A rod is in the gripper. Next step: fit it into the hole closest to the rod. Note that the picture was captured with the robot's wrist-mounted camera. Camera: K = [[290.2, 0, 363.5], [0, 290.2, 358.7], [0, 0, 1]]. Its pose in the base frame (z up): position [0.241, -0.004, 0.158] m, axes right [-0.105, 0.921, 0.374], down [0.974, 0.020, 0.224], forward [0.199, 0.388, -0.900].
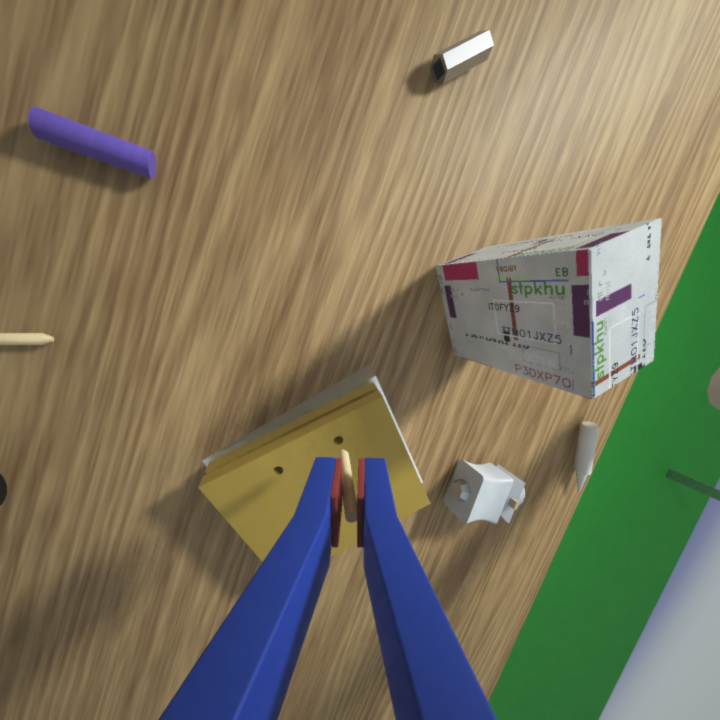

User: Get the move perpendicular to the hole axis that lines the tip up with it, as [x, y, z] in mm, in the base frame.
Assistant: [3.1, 0.2, -0.3]
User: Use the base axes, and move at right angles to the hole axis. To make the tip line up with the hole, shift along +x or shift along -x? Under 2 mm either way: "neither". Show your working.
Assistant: Move right ≈ -0.8 mm, along [-0.30, 0.94, 0.18]
Move to the far side ≈ 3.0 mm, along [0.95, 0.31, -0.04]
x: -0.8 × -0.3 + 3.0 × 0.95 = 3.1 mm
=> +x
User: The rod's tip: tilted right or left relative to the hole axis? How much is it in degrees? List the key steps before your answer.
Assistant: Tip at [342, 451]
30 mm back along its center line: [350, 502]
If it were straight, that would be at [355, 501]
The difference has a component of 5.2 px left
At about 2.81 px/mm, that's 5.2 / 2.81 = 1.9 mm
Its tail end leans asin(1.9 / 30) = 4° that way, so its tip points right
=> right, 4 degrees
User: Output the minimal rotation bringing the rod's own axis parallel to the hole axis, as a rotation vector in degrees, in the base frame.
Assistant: [-3, -1, 0]
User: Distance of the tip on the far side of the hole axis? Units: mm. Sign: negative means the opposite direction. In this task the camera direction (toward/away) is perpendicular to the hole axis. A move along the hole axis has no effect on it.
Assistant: -3.0
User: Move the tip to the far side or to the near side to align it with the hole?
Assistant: far side
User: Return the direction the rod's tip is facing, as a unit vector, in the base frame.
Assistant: [-0.11, 0.21, -0.97]
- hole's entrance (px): [338, 440]
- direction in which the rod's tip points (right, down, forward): [-0.16, -0.32, 0.93]
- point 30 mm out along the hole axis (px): [348, 482]
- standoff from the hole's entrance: 13.3 mm
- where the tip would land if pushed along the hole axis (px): [338, 435]
